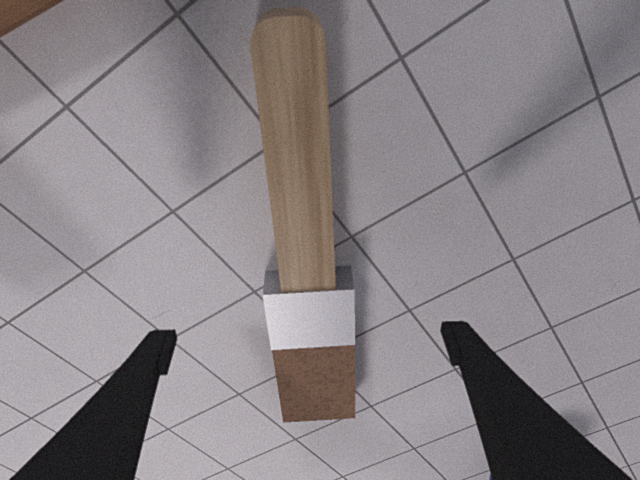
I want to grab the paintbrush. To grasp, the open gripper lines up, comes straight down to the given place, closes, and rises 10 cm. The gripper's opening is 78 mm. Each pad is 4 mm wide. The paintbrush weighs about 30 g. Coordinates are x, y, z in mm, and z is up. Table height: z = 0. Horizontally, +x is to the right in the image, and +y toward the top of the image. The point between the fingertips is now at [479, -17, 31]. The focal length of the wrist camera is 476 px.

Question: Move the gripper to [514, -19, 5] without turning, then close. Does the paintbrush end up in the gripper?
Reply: No
